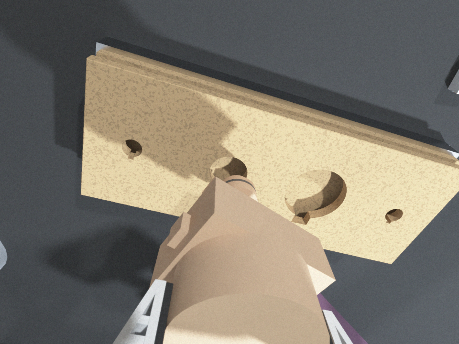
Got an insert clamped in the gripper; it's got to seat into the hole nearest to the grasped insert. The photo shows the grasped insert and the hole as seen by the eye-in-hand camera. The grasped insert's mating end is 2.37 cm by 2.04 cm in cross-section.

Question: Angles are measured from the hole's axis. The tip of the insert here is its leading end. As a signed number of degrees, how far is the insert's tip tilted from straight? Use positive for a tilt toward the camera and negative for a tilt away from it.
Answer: -4°
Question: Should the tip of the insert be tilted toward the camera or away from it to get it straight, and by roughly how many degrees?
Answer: Toward the camera, 4°
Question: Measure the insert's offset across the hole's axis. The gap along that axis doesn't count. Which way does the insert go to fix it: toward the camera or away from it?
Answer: Toward the camera, 2 mm.
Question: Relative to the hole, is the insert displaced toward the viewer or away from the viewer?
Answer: Away from the viewer
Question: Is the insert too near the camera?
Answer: No
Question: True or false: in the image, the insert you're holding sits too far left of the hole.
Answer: False
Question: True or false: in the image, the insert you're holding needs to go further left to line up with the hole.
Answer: True
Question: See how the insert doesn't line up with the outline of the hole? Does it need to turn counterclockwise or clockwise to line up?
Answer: counterclockwise
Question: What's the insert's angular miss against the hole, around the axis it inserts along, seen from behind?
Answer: 19 degrees clockwise
